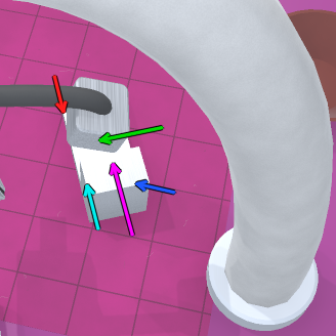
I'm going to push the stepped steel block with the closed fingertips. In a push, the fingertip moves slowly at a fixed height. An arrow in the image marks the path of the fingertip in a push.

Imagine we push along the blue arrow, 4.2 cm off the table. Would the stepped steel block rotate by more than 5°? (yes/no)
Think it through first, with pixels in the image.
The push goes from [173, 192] to [137, 183].
In the image, it goes mostly left.
The center of mass is at [107, 168]. Projected to the push's height, it's at [108, 157].
The push's line passes below the center of mass.
Pushing left, below the center of mass, turns it clockwise.
Answer: yes
